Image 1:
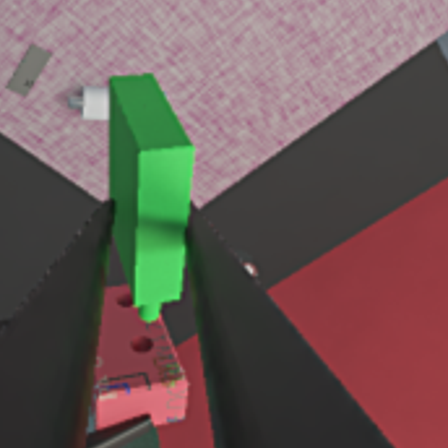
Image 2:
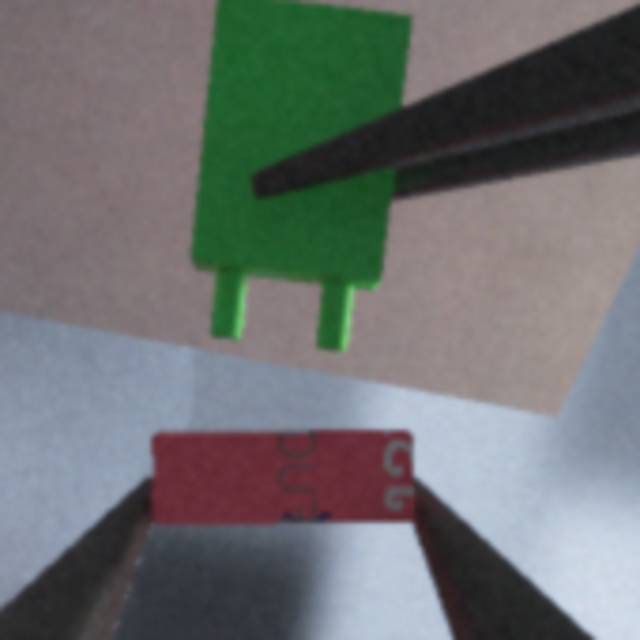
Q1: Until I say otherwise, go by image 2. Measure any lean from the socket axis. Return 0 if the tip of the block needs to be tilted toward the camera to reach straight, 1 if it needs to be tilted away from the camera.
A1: 0
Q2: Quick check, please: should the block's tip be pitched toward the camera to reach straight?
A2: Yes
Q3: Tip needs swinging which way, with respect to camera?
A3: Toward the camera.
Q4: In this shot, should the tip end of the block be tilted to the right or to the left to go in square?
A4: It should be tilted to the right.
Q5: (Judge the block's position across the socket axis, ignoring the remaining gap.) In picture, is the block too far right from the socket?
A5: Yes
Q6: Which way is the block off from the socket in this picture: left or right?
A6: right
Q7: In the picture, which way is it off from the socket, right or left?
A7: right
